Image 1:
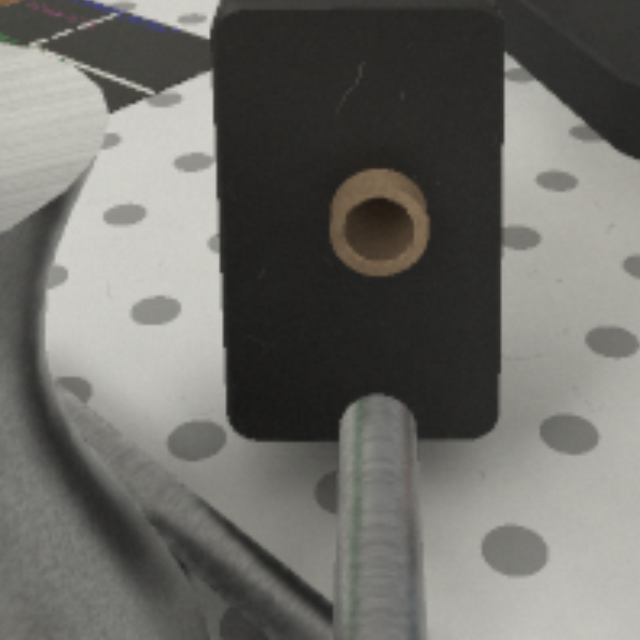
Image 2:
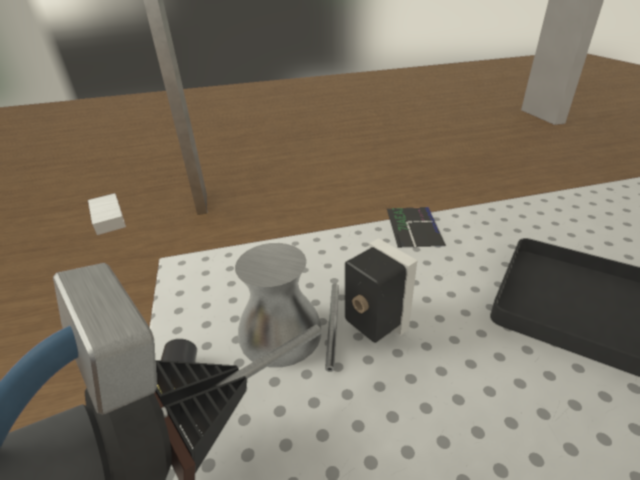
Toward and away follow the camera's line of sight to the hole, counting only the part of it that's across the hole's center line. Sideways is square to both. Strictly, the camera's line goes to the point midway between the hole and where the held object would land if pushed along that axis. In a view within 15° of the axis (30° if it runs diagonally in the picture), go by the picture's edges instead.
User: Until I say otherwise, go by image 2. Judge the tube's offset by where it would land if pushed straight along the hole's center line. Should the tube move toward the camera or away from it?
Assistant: away

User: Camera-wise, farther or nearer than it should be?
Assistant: Nearer

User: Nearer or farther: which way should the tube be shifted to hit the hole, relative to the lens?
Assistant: Farther

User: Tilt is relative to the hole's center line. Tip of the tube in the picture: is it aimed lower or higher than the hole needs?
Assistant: lower

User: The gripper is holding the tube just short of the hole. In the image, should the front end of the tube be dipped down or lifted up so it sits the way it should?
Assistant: up

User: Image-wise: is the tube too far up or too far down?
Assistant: Too far up

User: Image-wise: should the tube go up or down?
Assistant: Down

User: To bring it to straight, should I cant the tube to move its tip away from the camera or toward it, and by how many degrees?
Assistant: Tip toward the camera, 2.0°
